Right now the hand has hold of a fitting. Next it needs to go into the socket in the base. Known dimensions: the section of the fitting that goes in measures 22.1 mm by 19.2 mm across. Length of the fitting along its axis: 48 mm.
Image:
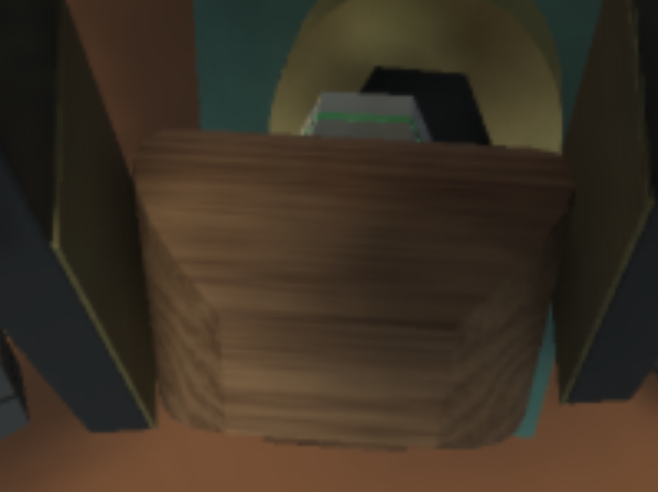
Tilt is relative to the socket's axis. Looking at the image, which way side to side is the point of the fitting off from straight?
Left
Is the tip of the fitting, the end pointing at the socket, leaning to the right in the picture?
No
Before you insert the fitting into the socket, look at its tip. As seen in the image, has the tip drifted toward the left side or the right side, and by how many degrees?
The left side, 2 degrees
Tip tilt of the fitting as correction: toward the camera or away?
As correction, the tip should be tilted 3° toward the camera.
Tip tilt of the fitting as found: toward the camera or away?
As found, the tip is tilted 3° away from the camera.
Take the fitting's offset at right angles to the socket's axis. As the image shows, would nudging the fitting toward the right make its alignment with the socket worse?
No
